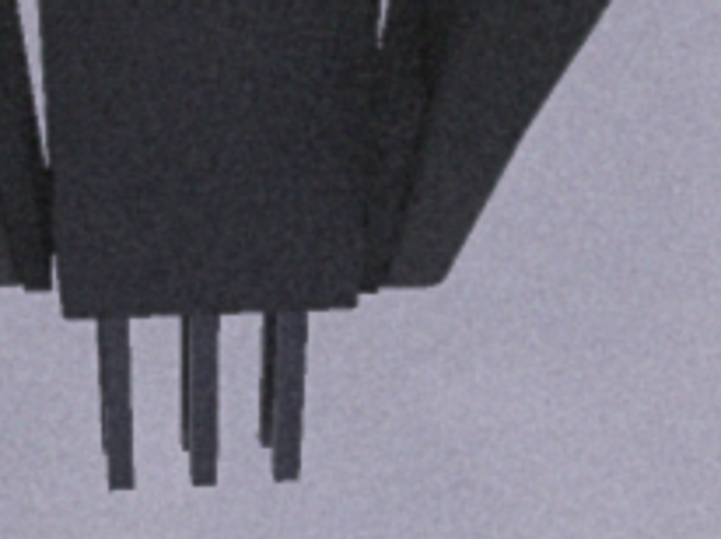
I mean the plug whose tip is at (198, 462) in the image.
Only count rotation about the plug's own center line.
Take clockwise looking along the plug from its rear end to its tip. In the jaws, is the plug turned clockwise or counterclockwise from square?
counterclockwise
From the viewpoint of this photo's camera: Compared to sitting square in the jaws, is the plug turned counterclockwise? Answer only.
yes
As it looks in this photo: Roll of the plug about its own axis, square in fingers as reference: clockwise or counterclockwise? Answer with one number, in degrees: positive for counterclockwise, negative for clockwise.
+7
